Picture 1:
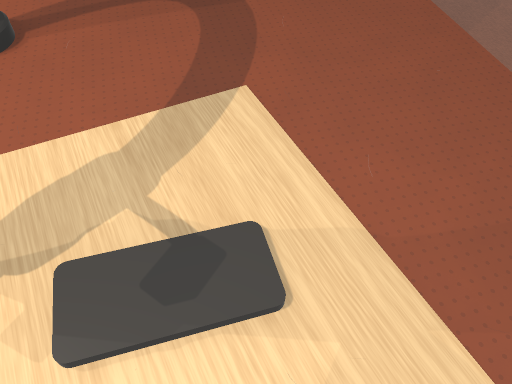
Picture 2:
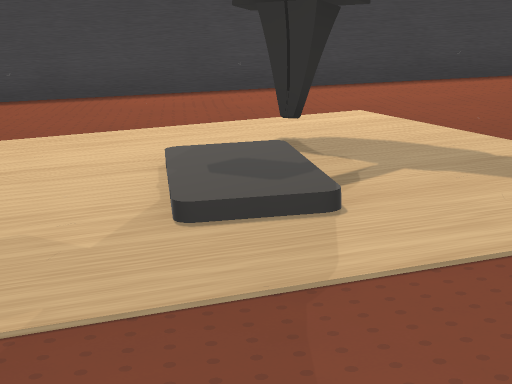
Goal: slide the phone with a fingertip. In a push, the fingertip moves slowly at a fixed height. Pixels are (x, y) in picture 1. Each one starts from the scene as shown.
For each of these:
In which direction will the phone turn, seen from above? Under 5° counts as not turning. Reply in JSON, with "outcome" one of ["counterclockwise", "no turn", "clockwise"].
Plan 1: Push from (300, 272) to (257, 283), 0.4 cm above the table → {"outcome": "no turn"}
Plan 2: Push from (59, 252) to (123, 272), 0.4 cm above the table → {"outcome": "counterclockwise"}
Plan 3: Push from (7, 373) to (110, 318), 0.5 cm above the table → {"outcome": "no turn"}
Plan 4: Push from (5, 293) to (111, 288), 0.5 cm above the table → {"outcome": "no turn"}
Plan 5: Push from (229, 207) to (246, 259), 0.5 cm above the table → {"outcome": "clockwise"}
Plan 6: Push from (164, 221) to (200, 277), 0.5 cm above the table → {"outcome": "clockwise"}
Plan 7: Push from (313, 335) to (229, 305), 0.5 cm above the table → {"outcome": "counterclockwise"}
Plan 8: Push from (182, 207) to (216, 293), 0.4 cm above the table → {"outcome": "clockwise"}
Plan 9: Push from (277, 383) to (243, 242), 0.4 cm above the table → {"outcome": "counterclockwise"}
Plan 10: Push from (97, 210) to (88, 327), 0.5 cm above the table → {"outcome": "counterclockwise"}
